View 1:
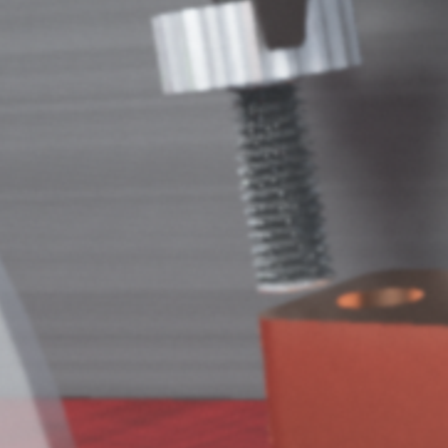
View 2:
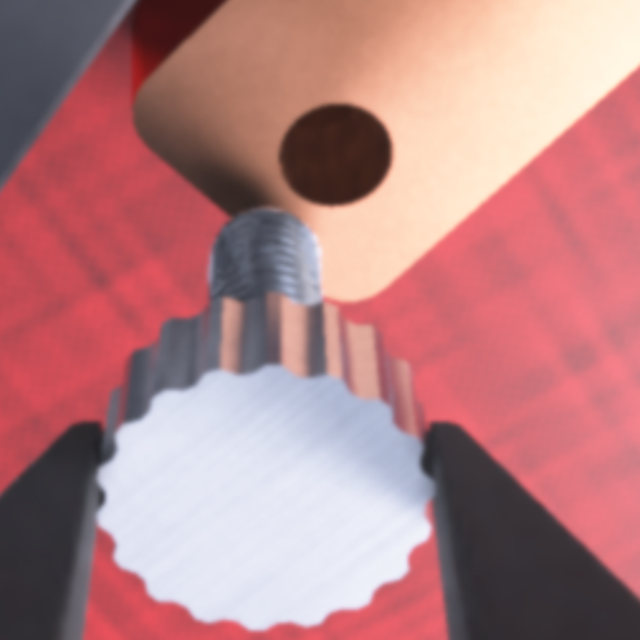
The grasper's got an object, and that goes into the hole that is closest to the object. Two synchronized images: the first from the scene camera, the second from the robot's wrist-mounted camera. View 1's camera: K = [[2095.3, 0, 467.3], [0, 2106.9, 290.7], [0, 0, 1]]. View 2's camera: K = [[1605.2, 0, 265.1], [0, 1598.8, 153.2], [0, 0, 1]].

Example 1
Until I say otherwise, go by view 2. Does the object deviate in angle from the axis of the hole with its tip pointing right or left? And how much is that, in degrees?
right, 5 degrees
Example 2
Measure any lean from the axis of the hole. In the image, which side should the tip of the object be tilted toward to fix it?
Left
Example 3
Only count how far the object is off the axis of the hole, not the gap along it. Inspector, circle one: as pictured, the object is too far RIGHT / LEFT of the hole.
Left
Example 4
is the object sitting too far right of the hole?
no
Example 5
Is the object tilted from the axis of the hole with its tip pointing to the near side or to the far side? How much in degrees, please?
near side, 2 degrees
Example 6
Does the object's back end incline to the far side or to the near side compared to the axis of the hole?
far side
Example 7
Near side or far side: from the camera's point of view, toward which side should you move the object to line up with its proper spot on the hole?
Near side
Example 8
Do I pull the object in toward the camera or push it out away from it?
Pull it in toward the camera, 7.3 mm.
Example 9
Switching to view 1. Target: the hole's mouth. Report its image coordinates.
[379, 297]
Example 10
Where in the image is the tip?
[296, 285]
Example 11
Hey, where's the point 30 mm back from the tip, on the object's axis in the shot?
[257, 37]
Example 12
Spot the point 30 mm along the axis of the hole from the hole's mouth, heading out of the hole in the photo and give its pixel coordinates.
[356, 45]
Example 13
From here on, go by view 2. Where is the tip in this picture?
[265, 252]
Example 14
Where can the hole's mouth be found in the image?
[336, 155]
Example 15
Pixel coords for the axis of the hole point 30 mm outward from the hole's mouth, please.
[384, 334]
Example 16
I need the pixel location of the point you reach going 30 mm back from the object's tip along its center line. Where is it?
[265, 467]
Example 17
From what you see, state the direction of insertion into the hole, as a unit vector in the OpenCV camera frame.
[-0.08, -0.42, 0.90]
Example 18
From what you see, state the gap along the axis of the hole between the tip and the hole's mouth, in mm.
1.6 mm
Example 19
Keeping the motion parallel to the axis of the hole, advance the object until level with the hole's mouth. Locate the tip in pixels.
[264, 244]
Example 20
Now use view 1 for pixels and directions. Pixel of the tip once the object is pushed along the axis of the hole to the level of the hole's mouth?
[298, 298]
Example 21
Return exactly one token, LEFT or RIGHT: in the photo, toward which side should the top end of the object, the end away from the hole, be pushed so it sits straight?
RIGHT
